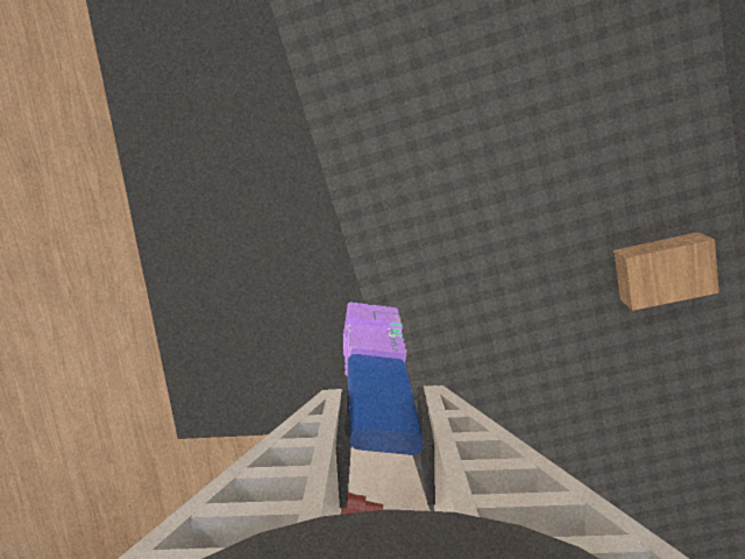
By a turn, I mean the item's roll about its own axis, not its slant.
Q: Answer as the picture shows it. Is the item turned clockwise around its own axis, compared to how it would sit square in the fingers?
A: yes
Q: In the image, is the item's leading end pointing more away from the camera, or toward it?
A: away
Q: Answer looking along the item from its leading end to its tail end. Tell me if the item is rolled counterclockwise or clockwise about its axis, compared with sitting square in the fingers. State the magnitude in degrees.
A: counterclockwise, 11°
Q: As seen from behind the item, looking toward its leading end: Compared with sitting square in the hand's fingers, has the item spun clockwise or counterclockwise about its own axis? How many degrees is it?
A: clockwise, 11°
